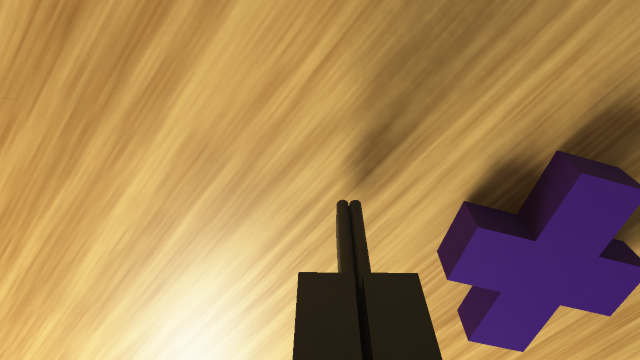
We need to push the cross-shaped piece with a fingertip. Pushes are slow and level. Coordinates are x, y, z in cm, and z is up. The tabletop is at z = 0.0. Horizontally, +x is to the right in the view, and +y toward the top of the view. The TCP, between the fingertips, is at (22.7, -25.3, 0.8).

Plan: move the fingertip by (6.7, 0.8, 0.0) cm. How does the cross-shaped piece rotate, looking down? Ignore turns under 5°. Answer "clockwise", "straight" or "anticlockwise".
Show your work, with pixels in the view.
The push goes from (348, 216) to (549, 197).
In the view, it goes mostly right.
The center of mass is at (538, 259).
The push's line passes above the center of mass.
Pushing right, above the center of mass, turns it clockwise.
Answer: clockwise
